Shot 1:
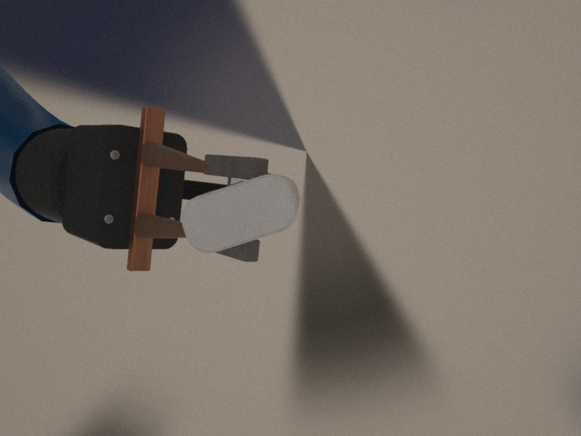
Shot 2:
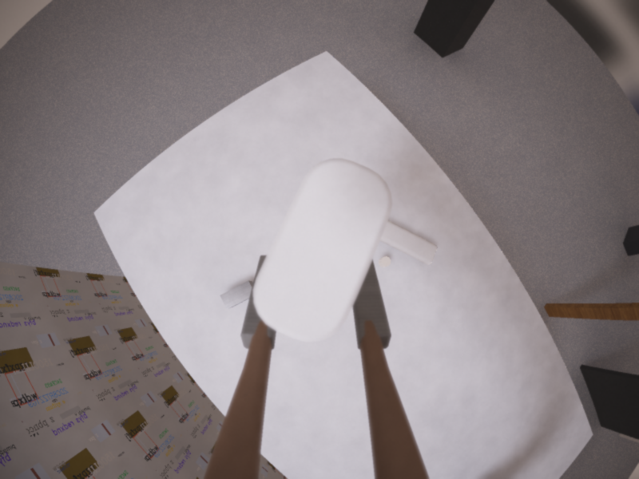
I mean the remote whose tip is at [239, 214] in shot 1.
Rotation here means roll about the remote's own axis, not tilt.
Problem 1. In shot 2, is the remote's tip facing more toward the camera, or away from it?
Away
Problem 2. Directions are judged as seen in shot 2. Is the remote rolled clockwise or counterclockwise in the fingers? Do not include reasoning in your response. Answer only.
Clockwise
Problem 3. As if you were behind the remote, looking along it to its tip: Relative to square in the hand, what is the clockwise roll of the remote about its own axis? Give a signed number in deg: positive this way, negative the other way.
24
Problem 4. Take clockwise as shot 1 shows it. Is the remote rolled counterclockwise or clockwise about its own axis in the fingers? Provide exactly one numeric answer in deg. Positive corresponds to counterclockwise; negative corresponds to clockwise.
24
